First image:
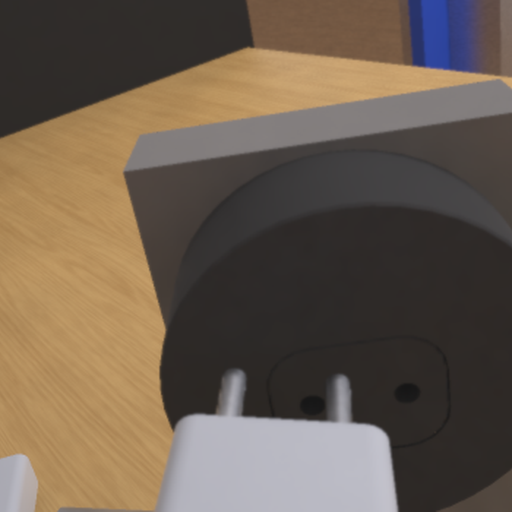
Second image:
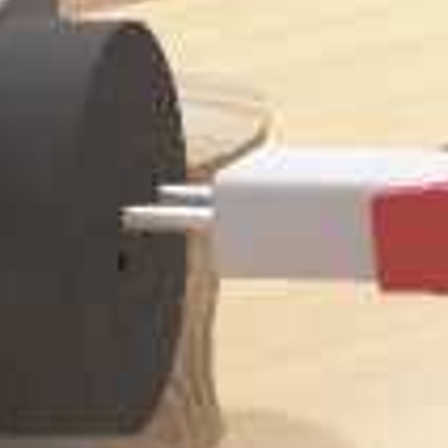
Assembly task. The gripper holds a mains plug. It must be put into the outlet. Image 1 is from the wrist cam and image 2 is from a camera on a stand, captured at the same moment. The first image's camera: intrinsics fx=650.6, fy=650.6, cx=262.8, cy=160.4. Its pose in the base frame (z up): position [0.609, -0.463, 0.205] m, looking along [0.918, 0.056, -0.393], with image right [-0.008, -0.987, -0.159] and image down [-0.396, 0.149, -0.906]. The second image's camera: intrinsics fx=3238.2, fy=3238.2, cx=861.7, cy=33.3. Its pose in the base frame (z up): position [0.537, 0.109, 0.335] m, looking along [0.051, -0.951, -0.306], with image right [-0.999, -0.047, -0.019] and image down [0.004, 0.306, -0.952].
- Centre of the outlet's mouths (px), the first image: (359, 399)
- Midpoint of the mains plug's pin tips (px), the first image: (285, 378)
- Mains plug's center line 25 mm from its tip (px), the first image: (278, 497)
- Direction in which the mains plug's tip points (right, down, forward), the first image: [0.08, -0.41, 0.91]
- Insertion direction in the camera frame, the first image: [-0.01, -0.40, 0.92]
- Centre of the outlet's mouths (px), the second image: (135, 245)
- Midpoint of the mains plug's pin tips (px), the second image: (142, 207)
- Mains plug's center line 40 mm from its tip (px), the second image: (348, 213)
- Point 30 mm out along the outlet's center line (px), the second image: (289, 245)
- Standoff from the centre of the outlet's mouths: 6.0 mm
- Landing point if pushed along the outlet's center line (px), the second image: (111, 207)
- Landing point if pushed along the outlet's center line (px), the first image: (284, 356)
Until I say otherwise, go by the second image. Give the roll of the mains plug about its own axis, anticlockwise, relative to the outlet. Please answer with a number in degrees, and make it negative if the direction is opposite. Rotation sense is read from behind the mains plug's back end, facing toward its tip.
-9
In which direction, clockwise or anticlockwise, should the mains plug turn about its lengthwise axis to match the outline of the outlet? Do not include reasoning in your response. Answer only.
Anticlockwise
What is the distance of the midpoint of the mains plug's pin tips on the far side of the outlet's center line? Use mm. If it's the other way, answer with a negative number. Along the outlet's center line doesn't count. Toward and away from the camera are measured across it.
-17.1
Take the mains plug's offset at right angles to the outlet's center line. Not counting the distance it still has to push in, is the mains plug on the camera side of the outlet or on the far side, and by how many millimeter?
On the camera side, 17.1 mm.
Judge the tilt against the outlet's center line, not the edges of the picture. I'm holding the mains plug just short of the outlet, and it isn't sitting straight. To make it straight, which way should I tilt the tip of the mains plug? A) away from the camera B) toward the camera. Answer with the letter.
B
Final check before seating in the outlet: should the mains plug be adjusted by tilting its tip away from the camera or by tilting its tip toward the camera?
It should be adjusted by tilting its tip 5° toward the camera.
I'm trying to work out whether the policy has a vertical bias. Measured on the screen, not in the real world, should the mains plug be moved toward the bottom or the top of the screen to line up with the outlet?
Bottom
